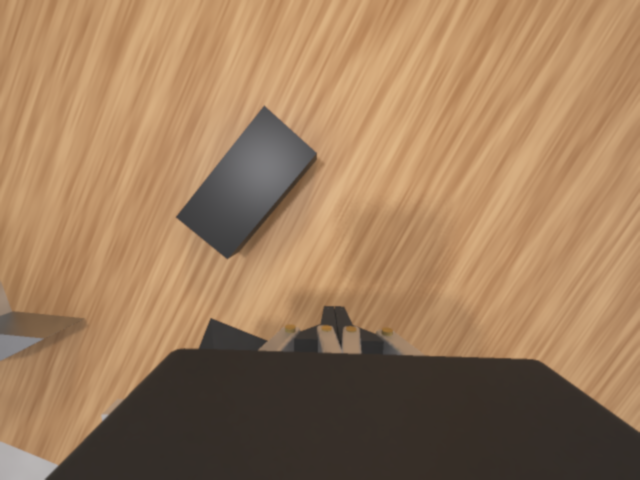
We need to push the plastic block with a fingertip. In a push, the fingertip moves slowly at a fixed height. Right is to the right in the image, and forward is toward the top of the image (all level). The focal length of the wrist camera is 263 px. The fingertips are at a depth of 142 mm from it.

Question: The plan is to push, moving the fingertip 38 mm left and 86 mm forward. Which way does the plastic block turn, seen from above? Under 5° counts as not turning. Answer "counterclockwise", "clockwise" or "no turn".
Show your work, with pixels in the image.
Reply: The push goes from [333, 316] to [257, 150].
In the image, it goes mostly up.
The center of mass is at [250, 186].
The push's line passes right of the center of mass.
Pushing up, right of the center of mass, turns it counterclockwise.
Answer: counterclockwise
